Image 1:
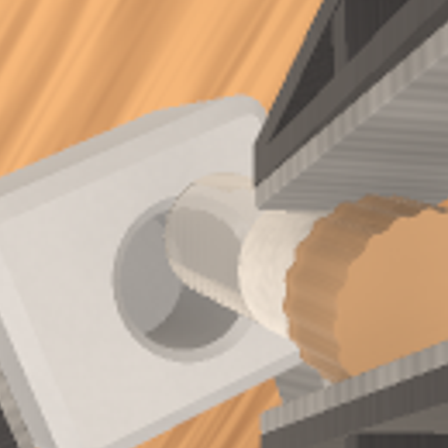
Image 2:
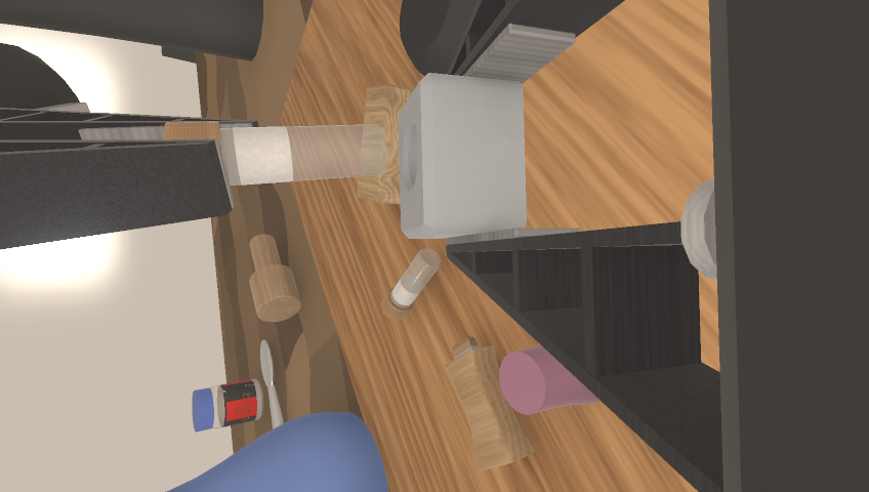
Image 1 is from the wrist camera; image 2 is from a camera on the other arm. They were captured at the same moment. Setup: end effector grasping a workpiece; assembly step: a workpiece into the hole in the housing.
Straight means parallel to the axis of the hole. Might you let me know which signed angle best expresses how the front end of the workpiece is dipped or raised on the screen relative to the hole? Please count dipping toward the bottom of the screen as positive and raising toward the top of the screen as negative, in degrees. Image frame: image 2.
-5°

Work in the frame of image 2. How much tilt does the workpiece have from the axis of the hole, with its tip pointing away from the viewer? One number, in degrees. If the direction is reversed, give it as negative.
6

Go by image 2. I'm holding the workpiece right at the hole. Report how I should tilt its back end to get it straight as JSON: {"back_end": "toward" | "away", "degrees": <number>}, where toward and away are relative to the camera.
{"back_end": "away", "degrees": 6}

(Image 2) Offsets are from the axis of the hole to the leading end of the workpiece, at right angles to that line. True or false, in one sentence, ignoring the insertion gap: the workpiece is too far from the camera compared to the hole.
True, it is too far from the camera.

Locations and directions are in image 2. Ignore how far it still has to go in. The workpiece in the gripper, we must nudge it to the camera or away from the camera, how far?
To the camera, 3.8 mm.
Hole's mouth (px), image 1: (190, 279)
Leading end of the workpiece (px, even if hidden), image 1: (218, 233)
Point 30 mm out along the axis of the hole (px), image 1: (369, 295)
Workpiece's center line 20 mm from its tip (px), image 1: (318, 272)
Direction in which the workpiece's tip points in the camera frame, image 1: [-0.33, -0.32, 0.89]
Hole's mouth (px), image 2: (409, 155)
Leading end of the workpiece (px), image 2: (381, 149)
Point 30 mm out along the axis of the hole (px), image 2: (242, 149)
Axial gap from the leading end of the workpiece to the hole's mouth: 5.0 mm
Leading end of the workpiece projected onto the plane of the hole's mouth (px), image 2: (405, 150)
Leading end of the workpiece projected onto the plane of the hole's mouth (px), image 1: (193, 233)

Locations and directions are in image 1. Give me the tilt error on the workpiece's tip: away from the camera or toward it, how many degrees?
Away from the camera, 4°
